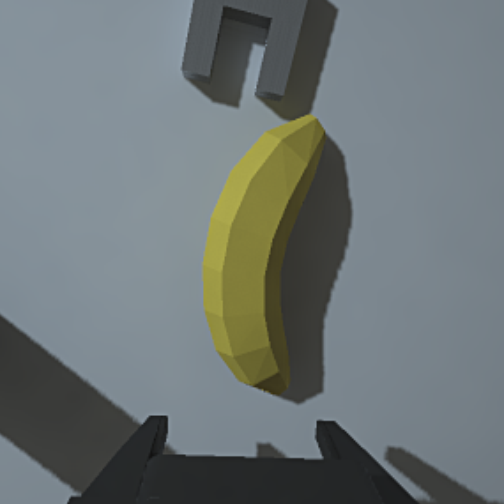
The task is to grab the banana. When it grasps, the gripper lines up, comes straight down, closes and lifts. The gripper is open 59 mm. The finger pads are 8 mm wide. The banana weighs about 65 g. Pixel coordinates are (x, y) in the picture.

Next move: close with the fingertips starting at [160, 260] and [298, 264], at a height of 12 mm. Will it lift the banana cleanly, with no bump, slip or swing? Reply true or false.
true
